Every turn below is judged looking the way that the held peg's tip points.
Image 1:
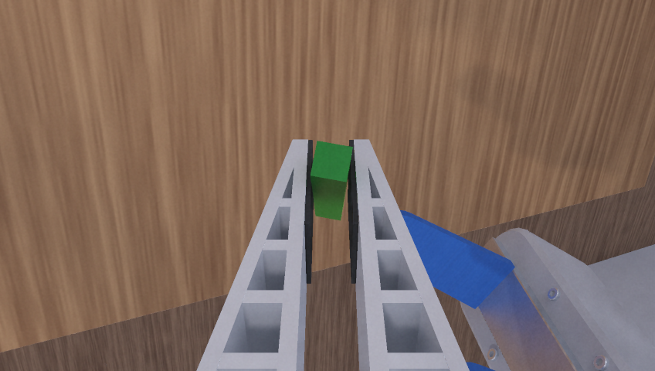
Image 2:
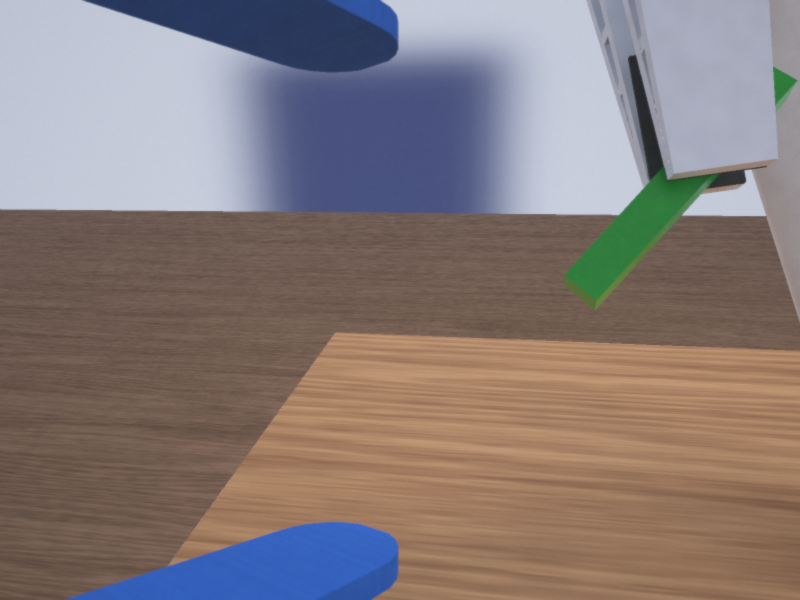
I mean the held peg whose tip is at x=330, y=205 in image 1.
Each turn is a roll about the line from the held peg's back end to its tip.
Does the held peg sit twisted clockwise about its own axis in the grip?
Yes
